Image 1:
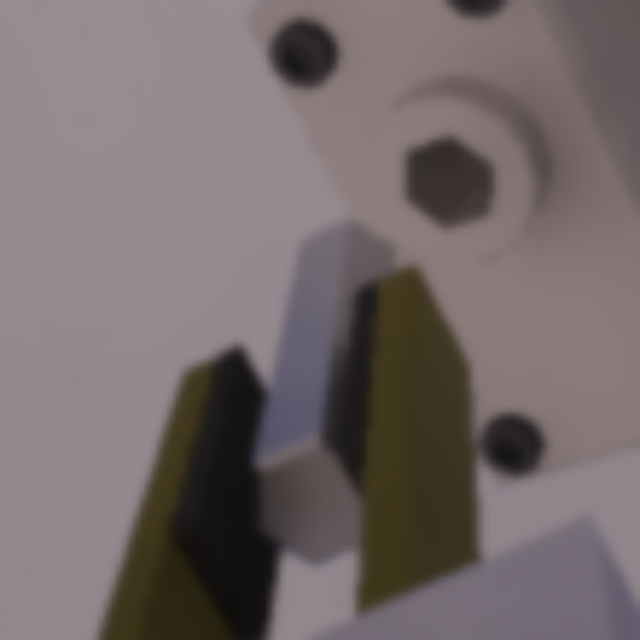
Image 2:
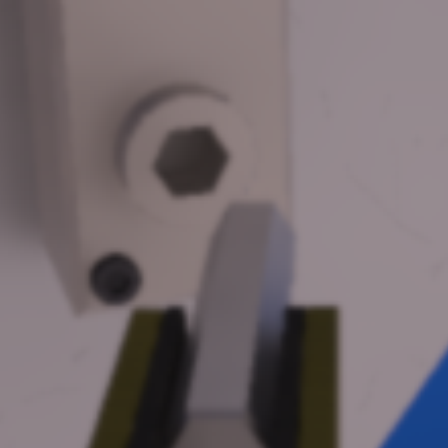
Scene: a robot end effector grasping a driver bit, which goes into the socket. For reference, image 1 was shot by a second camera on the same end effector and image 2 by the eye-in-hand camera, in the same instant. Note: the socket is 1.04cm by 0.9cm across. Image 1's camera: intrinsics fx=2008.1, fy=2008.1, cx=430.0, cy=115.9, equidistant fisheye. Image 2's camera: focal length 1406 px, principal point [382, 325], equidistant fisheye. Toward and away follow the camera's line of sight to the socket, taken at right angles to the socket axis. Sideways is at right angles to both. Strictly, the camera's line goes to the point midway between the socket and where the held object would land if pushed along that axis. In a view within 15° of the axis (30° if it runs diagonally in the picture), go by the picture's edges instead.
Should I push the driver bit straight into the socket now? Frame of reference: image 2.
No. Tilt the driver bit's back end 20° to the right, pivoting on its tip. Move the driver bit 1.6 mm to the left and 2.3 mm toward the top of the picture. Then guide it straight in.

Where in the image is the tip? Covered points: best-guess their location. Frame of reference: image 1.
[347, 268]

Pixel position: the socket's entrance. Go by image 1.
[448, 183]

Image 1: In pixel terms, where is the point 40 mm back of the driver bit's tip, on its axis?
[324, 449]

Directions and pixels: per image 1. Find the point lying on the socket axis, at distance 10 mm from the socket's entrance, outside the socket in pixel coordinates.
[416, 227]

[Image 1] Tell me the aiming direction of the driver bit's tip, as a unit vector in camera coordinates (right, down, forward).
[0.00, -0.24, 0.97]

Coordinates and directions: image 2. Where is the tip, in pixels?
[253, 234]

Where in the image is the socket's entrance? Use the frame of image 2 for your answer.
[191, 161]

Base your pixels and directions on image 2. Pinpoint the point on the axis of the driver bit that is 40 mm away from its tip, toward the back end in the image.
[226, 405]

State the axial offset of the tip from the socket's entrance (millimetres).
21.8 mm

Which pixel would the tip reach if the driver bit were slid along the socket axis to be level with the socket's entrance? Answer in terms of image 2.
[204, 177]

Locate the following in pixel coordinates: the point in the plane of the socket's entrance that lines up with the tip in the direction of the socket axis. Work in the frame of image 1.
[423, 167]

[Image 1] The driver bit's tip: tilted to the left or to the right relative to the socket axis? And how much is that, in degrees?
left, 9°

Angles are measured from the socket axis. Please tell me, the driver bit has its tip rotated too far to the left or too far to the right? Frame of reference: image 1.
Too far to the left.
